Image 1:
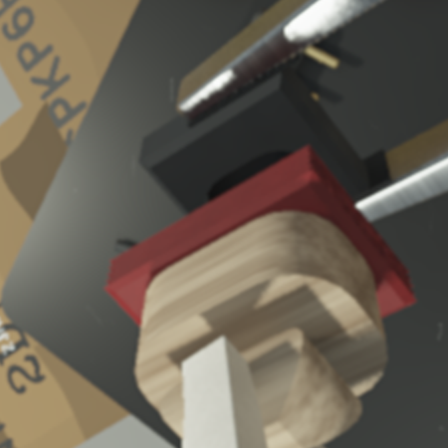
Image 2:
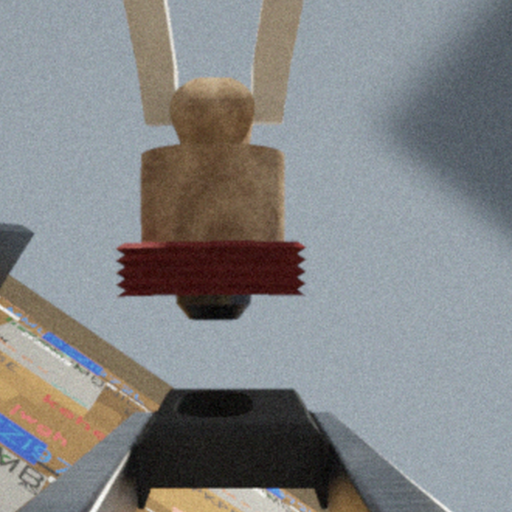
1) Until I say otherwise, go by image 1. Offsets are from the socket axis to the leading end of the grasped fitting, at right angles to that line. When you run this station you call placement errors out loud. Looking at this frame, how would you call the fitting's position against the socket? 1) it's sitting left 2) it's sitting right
1

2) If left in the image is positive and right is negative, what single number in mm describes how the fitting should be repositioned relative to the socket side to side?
-2.1 mm

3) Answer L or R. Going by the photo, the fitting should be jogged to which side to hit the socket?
R

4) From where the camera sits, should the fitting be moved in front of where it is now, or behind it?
in front
